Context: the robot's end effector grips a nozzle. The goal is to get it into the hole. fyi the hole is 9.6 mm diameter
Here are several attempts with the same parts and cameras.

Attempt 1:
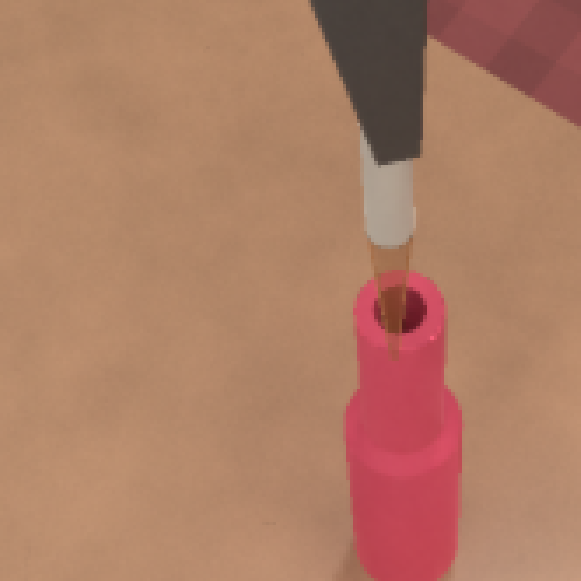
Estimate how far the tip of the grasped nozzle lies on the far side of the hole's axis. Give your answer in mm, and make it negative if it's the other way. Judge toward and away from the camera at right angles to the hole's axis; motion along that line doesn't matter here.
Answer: -10.0
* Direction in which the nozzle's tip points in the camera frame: [0.02, 0.45, 0.89]

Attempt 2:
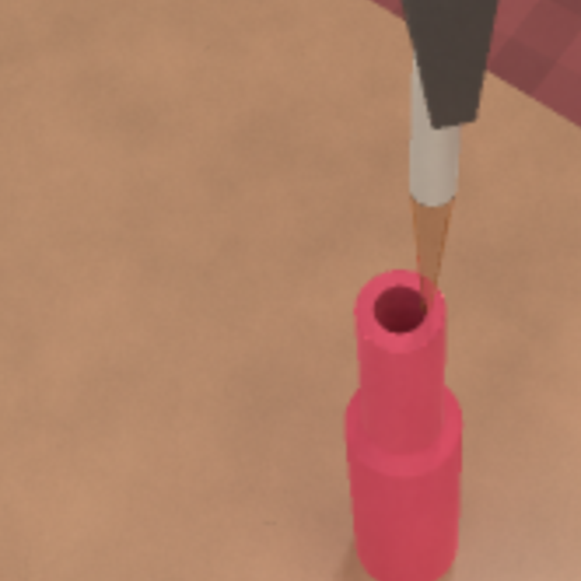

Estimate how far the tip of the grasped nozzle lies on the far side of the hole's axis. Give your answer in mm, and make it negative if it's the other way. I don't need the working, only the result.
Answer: -0.5
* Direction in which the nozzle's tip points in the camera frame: [0.00, 0.42, 0.91]

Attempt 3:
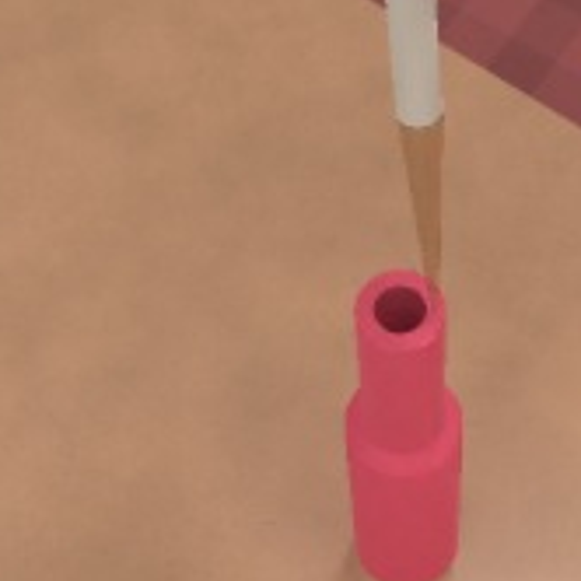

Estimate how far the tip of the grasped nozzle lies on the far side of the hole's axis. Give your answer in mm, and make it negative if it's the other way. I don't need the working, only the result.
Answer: -1.3
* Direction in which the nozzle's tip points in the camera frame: [0.07, 0.67, 0.74]

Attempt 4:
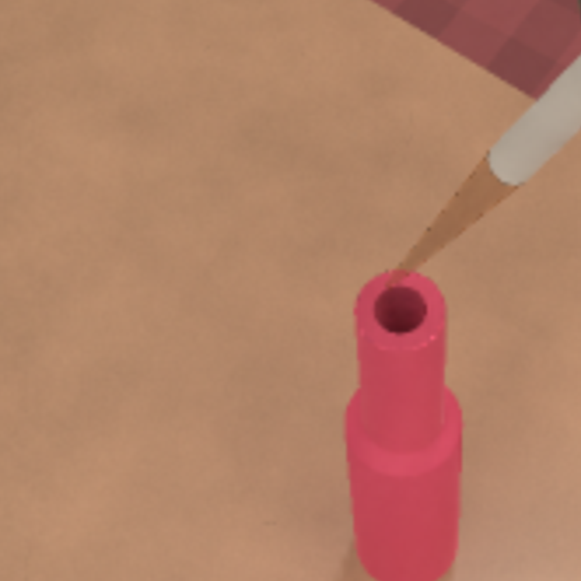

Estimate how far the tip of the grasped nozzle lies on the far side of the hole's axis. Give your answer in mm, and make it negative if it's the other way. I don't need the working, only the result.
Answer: -0.4
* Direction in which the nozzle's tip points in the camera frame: [-0.39, 0.39, 0.83]

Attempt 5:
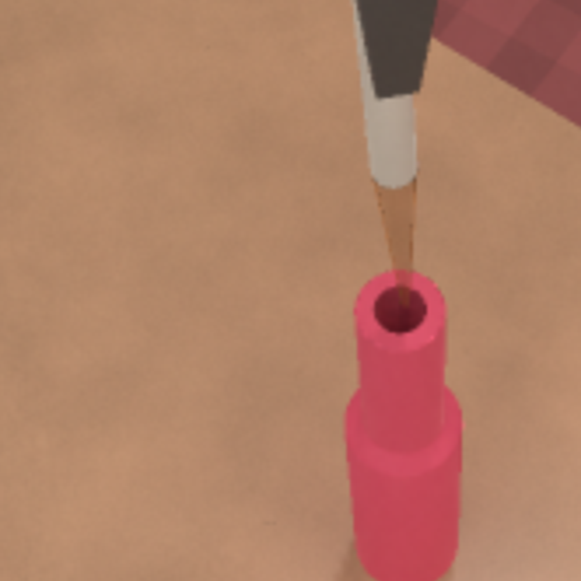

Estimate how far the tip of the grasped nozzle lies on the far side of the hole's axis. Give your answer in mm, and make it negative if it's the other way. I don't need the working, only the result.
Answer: +1.2
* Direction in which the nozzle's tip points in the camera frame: [0.05, 0.45, 0.89]

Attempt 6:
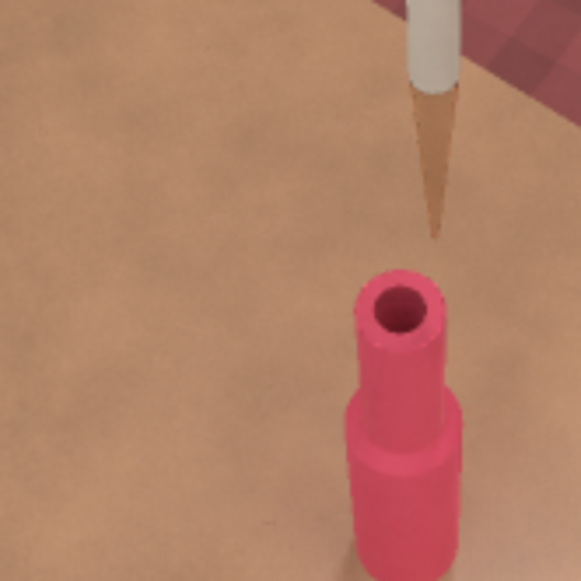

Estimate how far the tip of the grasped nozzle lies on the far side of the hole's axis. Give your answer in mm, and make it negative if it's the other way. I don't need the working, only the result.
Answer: +2.3
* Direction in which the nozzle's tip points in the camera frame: [0.02, 0.48, 0.88]
